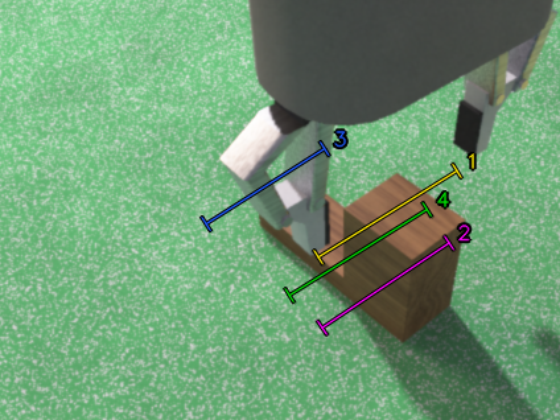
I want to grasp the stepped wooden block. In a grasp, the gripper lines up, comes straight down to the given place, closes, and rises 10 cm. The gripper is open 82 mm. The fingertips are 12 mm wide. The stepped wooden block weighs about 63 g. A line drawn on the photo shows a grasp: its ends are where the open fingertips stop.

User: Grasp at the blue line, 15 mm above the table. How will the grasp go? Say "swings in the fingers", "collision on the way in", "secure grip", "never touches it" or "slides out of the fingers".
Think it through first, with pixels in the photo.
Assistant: Open fingertips: (206, 223) and (324, 148)
Way in: clear.
Between the pads: nothing. They close 65 mm to the side of it.
Answer: never touches it
